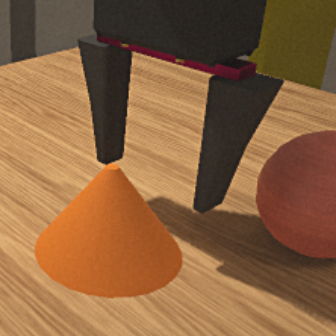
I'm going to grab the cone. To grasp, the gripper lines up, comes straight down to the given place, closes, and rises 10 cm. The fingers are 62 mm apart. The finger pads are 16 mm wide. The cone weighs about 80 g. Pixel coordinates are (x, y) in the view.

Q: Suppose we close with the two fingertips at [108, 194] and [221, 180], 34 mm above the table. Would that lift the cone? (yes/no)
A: no
